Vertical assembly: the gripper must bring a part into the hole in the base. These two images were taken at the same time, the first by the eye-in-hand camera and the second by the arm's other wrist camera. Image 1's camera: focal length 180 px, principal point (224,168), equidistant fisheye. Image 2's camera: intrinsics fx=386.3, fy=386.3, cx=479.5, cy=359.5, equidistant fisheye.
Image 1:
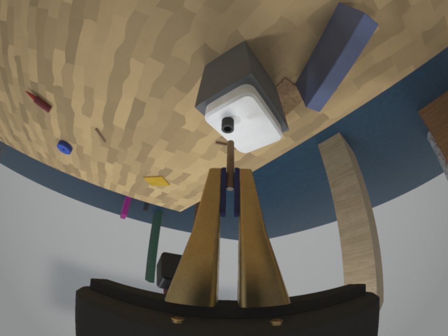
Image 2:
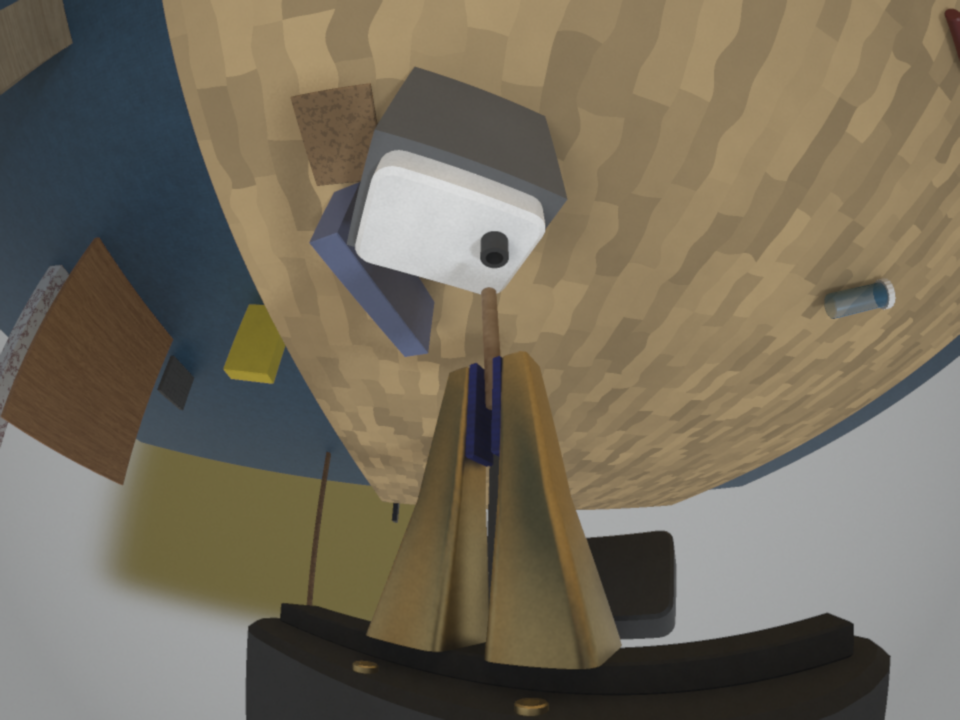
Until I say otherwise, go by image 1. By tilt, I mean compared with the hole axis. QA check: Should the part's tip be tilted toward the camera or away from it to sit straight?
The tip should be tilted 7° toward the camera.
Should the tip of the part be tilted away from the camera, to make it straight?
No
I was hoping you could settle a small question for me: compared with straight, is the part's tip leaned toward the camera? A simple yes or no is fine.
No
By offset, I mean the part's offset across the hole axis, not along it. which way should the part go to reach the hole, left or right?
left
